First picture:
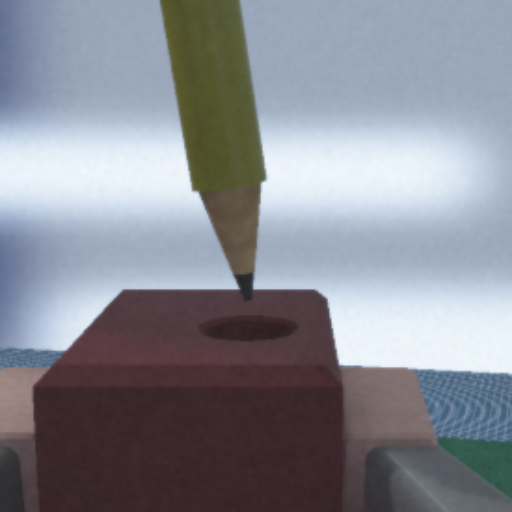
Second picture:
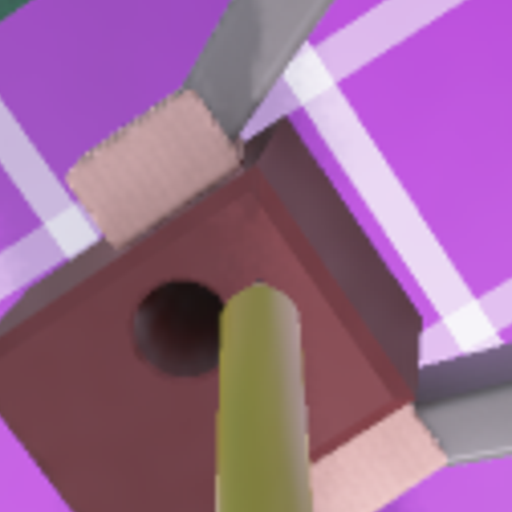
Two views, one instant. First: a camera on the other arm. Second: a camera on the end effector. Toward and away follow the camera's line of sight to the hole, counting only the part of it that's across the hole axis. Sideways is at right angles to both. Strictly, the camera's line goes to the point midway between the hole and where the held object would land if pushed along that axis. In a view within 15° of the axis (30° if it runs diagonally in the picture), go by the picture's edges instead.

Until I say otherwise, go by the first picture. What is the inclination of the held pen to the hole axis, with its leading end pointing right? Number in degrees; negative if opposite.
8

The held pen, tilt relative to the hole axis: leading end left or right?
Right

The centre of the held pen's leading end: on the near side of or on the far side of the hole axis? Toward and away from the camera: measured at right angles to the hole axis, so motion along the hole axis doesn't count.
Near side

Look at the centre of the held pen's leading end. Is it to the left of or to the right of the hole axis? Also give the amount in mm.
0.0 mm
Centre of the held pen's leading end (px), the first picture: (248, 300)
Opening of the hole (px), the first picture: (248, 327)
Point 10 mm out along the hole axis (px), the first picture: (247, 248)
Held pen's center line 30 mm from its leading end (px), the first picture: (203, 19)
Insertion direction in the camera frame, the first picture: [0.00, 0.98, 0.18]
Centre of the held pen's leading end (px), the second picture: (259, 282)
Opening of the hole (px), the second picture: (183, 330)
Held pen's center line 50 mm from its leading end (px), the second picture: (263, 475)
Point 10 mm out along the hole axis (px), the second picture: (170, 354)
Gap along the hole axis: 6.2 mm
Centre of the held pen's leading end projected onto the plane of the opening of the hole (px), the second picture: (265, 270)
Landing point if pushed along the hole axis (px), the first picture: (248, 354)
